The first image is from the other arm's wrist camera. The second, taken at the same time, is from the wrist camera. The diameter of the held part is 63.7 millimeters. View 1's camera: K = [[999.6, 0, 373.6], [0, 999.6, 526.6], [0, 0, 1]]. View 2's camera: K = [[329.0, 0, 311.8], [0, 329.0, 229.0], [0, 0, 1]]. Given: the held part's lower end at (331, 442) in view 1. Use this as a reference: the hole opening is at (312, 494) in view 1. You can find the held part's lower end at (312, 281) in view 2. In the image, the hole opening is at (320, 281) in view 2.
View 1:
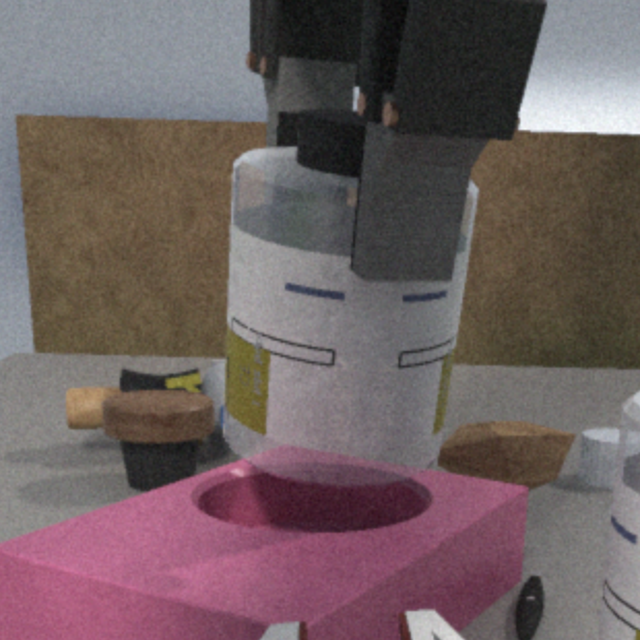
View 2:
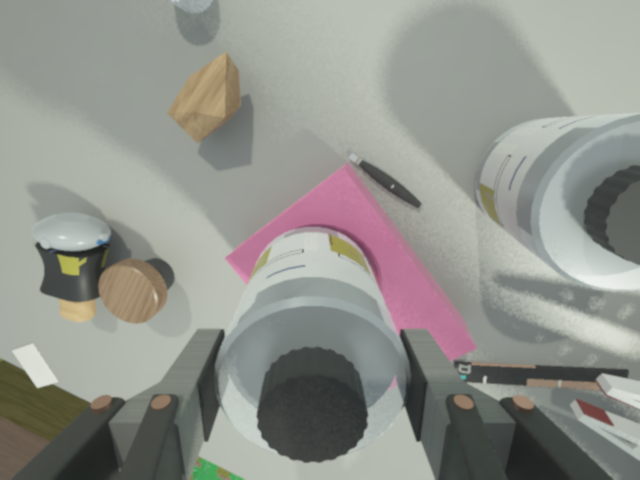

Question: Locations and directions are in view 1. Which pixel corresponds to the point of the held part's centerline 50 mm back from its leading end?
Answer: (347, 274)

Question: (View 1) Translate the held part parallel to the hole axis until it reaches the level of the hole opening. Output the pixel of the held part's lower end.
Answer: (331, 489)

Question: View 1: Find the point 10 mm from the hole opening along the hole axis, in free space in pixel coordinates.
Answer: (313, 461)

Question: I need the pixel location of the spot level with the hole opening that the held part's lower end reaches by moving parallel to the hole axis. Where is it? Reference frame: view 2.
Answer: (316, 270)

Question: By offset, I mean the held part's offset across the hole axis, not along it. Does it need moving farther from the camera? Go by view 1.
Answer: No.

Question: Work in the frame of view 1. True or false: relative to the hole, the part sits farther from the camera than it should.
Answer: True

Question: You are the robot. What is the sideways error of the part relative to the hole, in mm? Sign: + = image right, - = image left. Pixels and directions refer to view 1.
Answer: +5.5 mm

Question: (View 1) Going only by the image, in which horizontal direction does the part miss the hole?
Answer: Rightward

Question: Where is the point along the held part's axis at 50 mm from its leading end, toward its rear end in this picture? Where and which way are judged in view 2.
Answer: (312, 336)

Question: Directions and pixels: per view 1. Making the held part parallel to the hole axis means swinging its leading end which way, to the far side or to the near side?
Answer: Near side

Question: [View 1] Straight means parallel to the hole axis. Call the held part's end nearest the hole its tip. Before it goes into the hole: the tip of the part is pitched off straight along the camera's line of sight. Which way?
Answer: Away from the lens

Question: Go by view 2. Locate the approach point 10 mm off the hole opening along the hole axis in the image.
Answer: (318, 289)

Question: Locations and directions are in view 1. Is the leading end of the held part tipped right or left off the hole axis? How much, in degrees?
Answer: Left, 4 degrees

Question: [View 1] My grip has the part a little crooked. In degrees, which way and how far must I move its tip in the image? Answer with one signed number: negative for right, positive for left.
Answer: -4°

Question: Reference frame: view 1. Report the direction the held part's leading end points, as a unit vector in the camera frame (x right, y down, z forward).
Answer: [-0.11, 0.88, 0.47]
